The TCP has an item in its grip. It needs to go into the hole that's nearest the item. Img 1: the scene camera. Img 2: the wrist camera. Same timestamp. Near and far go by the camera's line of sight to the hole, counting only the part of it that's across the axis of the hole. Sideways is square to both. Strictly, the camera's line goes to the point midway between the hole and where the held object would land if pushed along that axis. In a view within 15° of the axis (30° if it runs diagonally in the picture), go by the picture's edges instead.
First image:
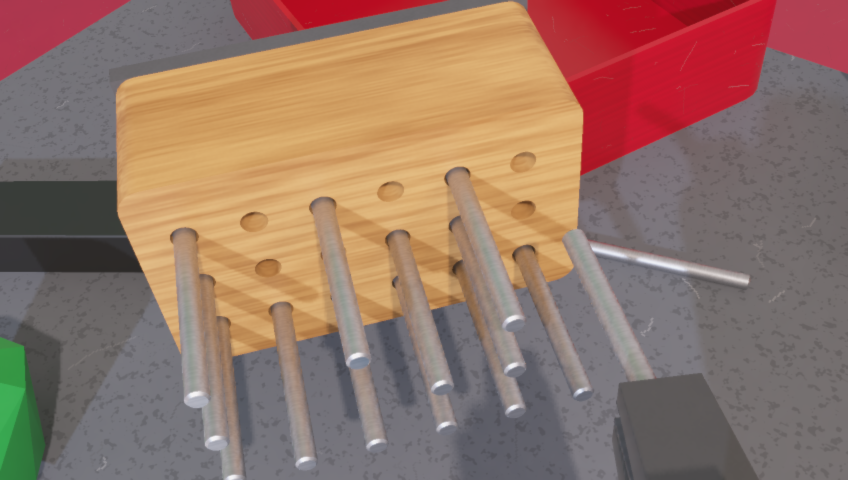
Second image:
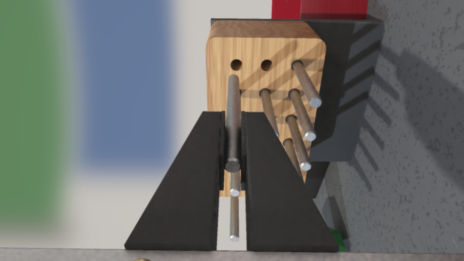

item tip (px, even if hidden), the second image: (233, 79)
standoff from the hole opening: 28.9 mm
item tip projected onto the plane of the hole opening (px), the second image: (233, 60)
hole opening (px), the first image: (523, 162)

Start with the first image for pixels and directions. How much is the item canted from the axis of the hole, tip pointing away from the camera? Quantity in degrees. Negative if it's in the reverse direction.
0.0
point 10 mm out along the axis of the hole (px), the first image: (535, 188)
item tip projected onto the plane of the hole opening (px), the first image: (533, 155)
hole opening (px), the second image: (236, 65)
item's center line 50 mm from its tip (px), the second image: (233, 132)

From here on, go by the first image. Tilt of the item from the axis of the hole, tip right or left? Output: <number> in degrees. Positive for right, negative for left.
0.0
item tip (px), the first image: (572, 235)
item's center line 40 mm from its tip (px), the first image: (639, 374)
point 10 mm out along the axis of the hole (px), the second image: (236, 71)
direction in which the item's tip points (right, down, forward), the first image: [-0.23, -0.70, 0.68]

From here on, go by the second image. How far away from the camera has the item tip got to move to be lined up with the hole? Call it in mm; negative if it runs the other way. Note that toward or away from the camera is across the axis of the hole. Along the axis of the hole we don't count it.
2.8

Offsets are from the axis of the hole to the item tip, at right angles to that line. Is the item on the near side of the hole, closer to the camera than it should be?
Yes
